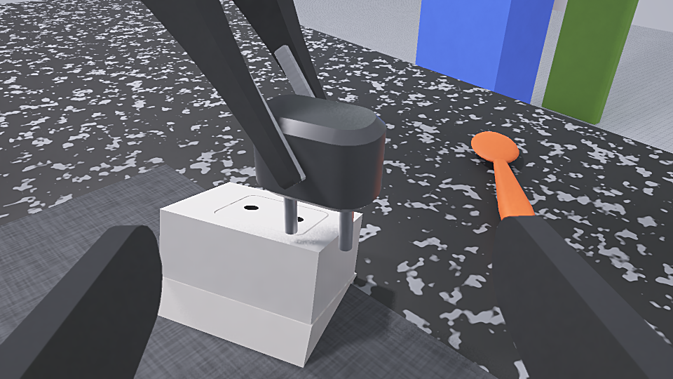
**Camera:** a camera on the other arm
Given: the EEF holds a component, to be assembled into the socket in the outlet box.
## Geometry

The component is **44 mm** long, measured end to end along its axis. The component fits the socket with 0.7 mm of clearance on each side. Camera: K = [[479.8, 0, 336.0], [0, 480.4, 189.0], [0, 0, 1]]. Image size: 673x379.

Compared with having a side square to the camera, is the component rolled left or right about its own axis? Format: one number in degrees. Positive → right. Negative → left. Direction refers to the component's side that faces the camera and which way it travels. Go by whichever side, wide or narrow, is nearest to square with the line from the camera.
-26.0
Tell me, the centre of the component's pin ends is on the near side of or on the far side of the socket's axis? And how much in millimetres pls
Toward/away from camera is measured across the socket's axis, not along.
29 mm to the near side
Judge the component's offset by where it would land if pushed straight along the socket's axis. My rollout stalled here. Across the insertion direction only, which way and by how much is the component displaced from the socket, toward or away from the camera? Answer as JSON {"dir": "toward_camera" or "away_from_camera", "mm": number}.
{"dir": "toward_camera", "mm": 29}
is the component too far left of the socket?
no
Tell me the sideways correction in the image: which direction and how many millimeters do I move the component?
Left, 16 mm
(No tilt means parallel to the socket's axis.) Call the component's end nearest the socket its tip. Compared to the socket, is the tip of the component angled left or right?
Right.
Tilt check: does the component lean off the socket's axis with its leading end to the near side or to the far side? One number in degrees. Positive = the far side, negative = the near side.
14.9
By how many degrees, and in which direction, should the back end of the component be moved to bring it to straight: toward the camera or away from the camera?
14.9°, away from the camera
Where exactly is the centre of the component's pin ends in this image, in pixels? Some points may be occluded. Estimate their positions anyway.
(317, 239)
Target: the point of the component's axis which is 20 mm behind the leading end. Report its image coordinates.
(317, 186)
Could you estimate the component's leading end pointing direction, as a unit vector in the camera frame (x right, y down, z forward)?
[-0.02, 0.85, 0.53]
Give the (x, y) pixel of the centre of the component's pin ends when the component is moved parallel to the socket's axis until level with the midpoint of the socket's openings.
(316, 249)
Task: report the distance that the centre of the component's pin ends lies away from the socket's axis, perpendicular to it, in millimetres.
33
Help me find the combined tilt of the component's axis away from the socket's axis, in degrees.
15.9
